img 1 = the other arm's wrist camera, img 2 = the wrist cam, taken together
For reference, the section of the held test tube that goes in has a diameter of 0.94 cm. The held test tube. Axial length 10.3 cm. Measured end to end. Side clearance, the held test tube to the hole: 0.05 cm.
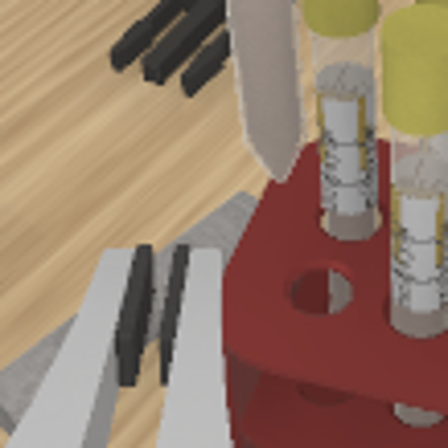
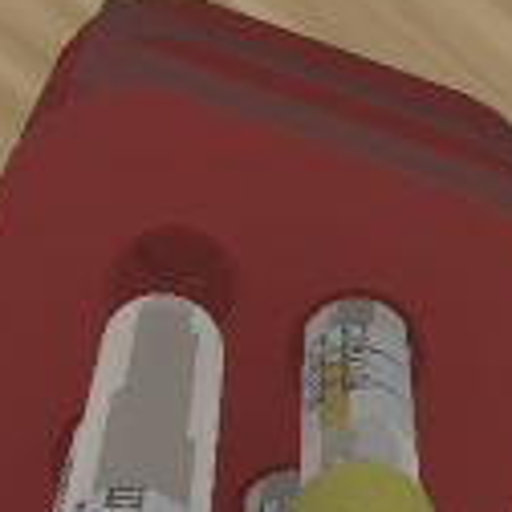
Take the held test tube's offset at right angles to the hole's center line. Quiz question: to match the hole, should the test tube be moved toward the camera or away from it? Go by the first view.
Toward it

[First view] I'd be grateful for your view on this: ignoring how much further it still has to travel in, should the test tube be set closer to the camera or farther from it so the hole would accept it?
closer
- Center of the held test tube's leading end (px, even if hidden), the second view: [167, 323]
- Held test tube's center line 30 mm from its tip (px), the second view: [147, 447]
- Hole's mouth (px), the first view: [320, 287]
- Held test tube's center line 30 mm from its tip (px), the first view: [262, 18]
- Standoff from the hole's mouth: 25 mm
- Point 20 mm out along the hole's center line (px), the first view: [314, 204]
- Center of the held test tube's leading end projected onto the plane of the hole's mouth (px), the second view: [183, 240]
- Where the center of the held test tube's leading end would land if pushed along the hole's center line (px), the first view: [291, 284]
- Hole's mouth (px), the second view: [174, 295]

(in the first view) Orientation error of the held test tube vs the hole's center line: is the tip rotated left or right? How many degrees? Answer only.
0.0°
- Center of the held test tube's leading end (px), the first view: [279, 177]

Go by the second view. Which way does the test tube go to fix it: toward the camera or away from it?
Away from the camera, 5 mm.
